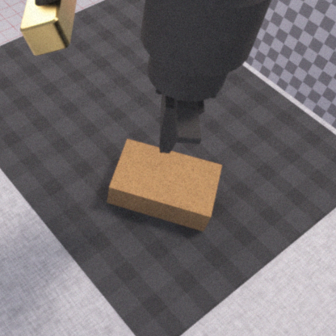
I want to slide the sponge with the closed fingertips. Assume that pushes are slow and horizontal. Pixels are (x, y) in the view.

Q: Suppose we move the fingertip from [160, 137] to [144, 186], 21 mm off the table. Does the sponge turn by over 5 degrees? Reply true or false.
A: true
